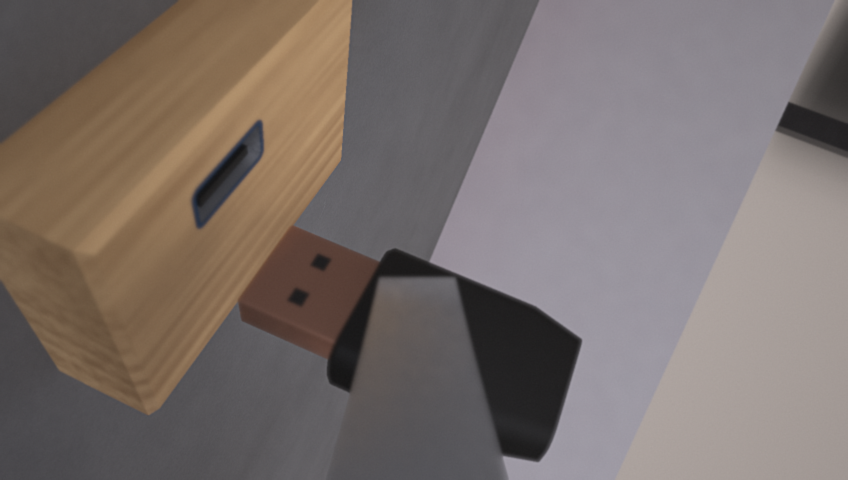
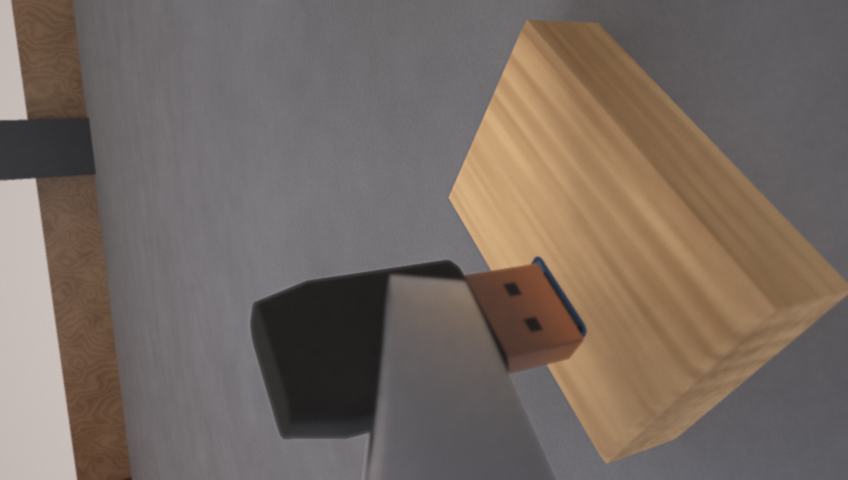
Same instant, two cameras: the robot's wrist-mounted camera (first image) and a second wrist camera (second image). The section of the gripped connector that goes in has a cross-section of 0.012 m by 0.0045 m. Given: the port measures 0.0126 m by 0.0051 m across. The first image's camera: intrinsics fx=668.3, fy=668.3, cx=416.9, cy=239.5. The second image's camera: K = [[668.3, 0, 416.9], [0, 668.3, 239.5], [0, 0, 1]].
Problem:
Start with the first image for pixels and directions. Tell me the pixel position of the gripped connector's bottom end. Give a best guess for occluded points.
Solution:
(266, 271)

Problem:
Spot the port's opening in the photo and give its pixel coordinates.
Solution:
(230, 173)

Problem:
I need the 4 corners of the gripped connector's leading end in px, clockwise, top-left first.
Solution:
(291, 223), (292, 245), (239, 321), (236, 300)

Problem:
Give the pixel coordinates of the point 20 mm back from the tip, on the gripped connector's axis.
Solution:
(424, 339)

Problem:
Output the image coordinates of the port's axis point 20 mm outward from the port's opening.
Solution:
(390, 242)

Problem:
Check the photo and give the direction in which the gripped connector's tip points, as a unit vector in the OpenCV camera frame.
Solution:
[-0.92, -0.38, 0.14]

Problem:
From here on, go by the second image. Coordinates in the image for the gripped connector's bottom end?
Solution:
(553, 309)

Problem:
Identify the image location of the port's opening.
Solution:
(552, 304)

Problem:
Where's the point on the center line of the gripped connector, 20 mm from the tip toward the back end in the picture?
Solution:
(410, 339)

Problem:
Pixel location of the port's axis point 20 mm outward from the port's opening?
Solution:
(431, 329)

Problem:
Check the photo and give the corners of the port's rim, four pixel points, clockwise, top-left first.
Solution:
(538, 259), (584, 329), (567, 350), (524, 281)

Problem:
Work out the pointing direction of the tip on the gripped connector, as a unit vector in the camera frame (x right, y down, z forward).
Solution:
[0.89, -0.12, 0.45]

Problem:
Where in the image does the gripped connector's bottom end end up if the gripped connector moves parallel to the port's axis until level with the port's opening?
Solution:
(597, 300)

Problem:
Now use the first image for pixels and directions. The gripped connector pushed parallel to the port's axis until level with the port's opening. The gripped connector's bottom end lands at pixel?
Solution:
(210, 246)

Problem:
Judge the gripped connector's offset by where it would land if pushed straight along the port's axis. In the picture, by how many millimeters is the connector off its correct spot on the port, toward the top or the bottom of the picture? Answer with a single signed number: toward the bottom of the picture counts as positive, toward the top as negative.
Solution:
+9 mm

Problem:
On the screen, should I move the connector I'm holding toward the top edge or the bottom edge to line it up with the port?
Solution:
top

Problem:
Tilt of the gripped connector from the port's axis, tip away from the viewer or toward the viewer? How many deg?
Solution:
0 deg

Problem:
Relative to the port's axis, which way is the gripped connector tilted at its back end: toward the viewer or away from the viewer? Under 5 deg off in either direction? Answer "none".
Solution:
none

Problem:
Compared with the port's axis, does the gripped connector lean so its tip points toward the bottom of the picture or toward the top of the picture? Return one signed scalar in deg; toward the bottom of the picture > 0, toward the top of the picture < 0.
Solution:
1

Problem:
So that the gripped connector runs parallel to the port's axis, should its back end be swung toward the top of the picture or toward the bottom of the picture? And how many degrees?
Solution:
1 deg down

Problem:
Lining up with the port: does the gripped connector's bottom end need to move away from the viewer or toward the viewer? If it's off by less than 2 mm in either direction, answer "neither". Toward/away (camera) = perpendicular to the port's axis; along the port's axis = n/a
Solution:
toward

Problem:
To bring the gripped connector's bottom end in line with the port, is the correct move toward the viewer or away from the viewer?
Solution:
toward

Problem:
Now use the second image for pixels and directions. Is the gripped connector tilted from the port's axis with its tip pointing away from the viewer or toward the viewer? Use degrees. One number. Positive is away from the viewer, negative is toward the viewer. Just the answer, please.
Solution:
-1
